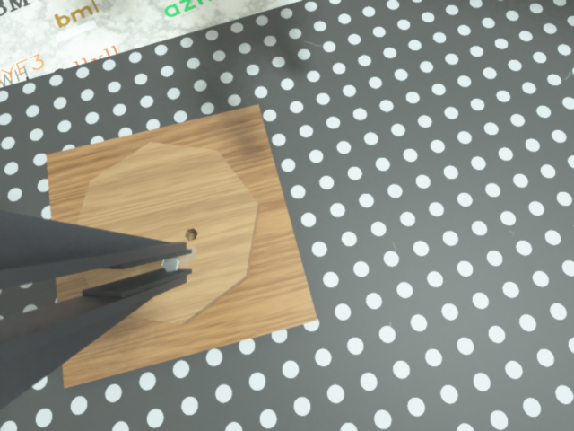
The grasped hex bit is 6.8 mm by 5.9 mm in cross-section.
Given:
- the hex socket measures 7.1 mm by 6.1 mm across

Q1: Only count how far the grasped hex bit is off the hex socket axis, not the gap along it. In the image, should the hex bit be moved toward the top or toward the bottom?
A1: Top

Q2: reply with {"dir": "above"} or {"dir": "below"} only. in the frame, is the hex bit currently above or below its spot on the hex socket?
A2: {"dir": "below"}

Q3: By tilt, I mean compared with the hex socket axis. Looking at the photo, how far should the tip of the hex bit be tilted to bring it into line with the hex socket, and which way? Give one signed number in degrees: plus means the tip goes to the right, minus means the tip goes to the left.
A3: 5°

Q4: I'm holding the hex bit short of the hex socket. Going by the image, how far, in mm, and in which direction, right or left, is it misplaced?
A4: 2.1 mm, right

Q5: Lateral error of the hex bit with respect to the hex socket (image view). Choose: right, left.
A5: Right

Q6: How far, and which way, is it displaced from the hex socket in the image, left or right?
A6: 2.1 mm right

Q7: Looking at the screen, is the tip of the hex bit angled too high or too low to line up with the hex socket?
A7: Too high
